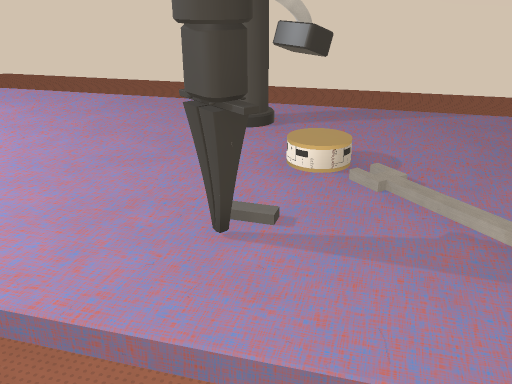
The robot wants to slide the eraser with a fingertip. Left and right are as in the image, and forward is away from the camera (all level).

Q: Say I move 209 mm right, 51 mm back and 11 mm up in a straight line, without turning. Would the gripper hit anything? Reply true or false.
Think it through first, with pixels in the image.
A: Path of the gripper's tip: (220, 230) to (468, 246)
Height above the table: 4 mm to 15 mm
Nothing is in the way.
Answer: false
